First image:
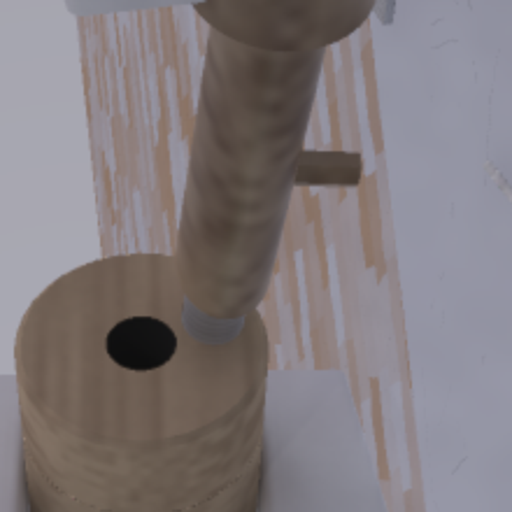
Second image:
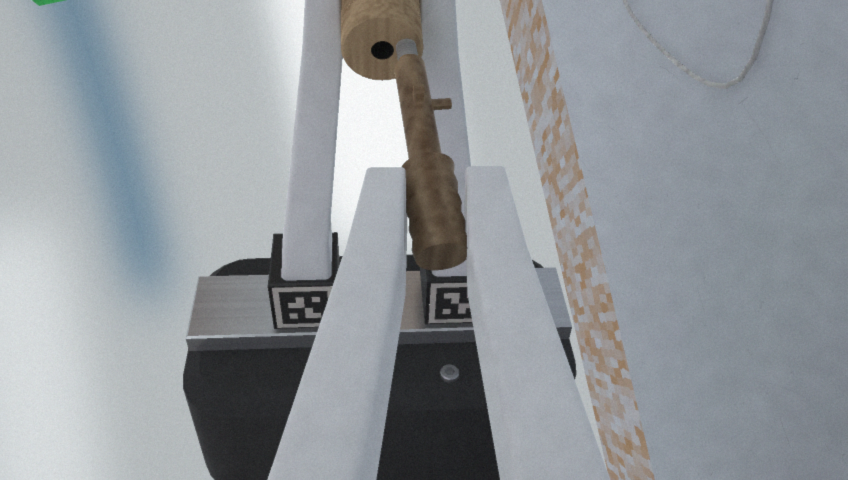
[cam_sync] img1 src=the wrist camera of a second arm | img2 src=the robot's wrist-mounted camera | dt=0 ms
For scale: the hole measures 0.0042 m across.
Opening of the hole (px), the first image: [141, 343]
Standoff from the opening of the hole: 0.4 mm
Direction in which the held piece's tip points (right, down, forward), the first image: [-0.06, 0.45, 0.89]
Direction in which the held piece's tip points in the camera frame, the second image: [-0.14, -0.86, 0.50]
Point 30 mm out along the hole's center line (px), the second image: [388, 172]
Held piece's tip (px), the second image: [405, 45]
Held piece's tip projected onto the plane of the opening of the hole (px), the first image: [211, 324]
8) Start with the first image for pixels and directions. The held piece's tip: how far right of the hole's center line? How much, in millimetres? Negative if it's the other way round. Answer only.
4.1
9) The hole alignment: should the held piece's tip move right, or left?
Left
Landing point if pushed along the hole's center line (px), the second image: [405, 44]
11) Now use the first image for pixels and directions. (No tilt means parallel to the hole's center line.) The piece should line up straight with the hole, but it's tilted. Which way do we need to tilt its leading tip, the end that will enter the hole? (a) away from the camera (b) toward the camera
b
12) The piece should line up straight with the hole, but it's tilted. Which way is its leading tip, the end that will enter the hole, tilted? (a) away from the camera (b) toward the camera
a
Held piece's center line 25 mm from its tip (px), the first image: [271, 14]
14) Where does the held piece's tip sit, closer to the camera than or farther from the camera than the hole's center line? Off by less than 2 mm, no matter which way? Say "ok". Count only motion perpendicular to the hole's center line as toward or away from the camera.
ok
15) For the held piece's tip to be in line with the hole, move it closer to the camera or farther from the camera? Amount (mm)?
Closer, 1.5 mm
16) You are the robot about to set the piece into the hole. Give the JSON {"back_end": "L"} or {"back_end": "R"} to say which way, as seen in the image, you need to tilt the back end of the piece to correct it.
{"back_end": "L"}
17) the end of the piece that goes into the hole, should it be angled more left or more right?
right
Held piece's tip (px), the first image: [212, 320]
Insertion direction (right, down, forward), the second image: [-0.06, -0.79, 0.60]
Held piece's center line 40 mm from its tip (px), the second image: [438, 234]
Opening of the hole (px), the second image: [382, 50]
